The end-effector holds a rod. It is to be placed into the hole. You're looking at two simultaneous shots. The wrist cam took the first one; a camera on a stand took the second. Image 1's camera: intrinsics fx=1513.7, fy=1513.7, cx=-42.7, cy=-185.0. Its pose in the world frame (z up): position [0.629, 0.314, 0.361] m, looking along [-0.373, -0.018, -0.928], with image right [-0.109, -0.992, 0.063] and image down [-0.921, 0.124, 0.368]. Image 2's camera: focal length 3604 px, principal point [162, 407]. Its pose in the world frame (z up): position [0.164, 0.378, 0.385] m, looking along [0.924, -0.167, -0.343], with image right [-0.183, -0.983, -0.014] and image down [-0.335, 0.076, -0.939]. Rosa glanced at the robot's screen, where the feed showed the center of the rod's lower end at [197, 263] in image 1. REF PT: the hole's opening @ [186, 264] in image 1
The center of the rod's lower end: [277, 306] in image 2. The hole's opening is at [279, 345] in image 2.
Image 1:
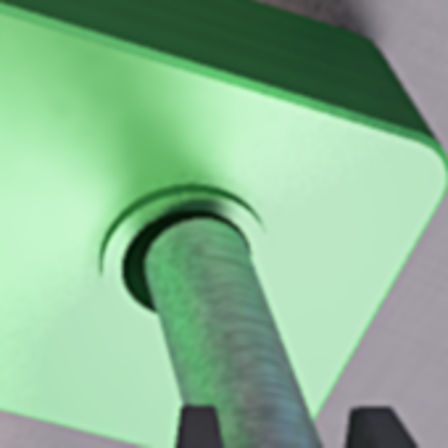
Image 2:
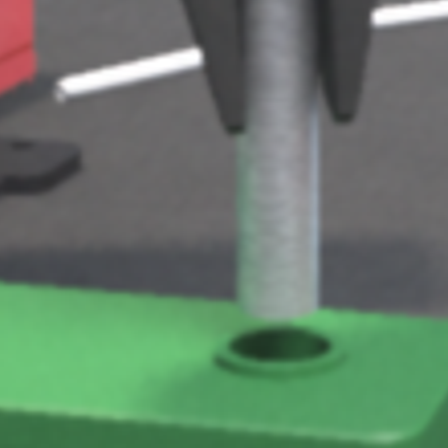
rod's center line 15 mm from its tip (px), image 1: [238, 388]
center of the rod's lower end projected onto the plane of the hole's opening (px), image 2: [277, 337]
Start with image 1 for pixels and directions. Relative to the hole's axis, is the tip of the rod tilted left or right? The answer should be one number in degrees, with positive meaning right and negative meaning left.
0
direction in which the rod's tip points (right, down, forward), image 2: [0.01, 0.94, 0.34]
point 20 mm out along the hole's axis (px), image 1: [238, 431]
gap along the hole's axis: 3.7 mm
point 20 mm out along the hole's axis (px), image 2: [279, 175]
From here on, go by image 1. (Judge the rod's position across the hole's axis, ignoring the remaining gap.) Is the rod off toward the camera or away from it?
toward
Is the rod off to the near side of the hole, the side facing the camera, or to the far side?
near
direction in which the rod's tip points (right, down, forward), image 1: [-0.06, -0.37, 0.93]
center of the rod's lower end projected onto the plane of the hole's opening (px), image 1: [188, 236]
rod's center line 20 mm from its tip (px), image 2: [277, 135]
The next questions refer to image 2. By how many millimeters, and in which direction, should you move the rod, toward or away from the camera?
3.0 mm toward the camera
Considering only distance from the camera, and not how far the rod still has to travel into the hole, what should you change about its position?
Move it closer to the camera
